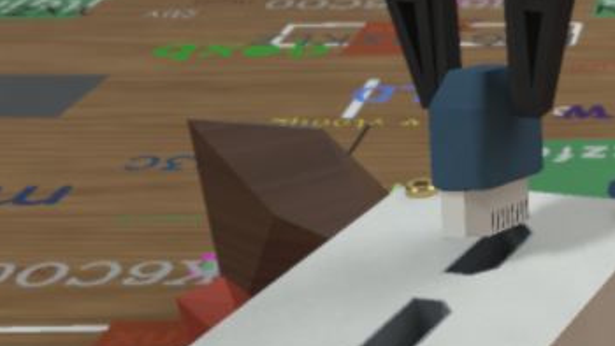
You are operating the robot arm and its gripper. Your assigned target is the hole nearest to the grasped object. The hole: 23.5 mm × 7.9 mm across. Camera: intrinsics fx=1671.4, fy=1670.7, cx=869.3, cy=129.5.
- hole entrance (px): [493, 248]
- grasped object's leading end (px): [491, 227]
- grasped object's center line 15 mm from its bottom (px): [488, 144]
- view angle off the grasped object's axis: 80.2°
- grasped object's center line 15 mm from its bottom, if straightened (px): [486, 148]
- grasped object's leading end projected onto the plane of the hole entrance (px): [492, 247]

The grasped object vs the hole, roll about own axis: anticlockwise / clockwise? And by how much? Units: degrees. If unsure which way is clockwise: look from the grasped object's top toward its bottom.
1.2° clockwise

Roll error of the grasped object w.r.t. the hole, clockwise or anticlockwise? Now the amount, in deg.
1.2° clockwise

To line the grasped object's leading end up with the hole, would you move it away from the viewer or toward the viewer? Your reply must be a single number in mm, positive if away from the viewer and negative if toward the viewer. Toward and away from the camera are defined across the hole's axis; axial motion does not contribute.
-0.2

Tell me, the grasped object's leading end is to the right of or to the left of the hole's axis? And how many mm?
0.1 mm left

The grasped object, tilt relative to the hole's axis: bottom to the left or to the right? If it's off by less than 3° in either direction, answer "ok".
ok

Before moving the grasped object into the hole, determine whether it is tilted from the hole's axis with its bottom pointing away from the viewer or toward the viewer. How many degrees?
12.3° toward
